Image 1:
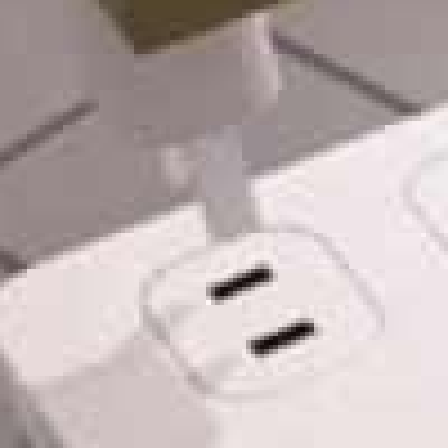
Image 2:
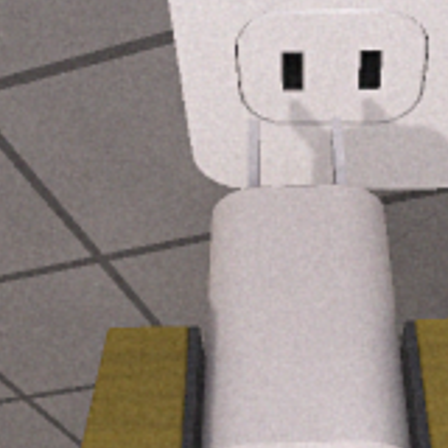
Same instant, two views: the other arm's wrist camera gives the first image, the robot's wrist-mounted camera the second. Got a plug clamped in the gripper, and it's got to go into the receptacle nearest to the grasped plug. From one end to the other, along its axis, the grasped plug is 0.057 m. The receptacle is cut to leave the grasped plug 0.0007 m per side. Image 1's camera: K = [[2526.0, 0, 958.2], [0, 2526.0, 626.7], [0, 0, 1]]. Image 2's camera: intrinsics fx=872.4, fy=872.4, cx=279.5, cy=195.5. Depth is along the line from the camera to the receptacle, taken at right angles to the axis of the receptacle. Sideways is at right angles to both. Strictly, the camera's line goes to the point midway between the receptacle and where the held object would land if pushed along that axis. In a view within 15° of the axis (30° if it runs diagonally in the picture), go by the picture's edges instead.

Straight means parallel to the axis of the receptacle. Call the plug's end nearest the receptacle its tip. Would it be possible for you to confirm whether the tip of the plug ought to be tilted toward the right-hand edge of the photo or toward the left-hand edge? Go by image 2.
It ought to be tilted toward the right-hand edge.
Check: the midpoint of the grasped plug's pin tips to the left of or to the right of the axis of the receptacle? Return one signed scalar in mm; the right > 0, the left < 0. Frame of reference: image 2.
-5.8
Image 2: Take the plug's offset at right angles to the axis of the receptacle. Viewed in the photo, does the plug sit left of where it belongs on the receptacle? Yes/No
Yes
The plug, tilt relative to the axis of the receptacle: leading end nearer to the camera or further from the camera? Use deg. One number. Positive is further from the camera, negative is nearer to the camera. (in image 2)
-1
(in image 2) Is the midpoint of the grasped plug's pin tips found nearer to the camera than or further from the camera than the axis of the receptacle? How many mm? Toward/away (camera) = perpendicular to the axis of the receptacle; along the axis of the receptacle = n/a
Further, 0.5 mm
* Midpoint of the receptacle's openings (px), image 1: (261, 310)
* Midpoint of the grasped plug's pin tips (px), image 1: (215, 206)
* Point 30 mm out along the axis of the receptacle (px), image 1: (207, 116)
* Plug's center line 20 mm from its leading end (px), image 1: (176, 76)
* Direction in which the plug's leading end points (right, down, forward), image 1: [0.00, 0.64, 0.77]
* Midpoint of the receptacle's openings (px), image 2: (331, 71)
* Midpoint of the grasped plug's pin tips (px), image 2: (295, 129)
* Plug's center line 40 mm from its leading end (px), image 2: (302, 358)
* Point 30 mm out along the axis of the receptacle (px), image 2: (334, 212)
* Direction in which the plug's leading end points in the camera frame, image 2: [-0.01, -0.77, 0.64]
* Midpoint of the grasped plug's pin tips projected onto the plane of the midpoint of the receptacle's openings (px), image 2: (295, 73)
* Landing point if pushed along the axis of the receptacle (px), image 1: (238, 287)
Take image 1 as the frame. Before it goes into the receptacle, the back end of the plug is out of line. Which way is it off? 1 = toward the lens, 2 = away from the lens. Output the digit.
1
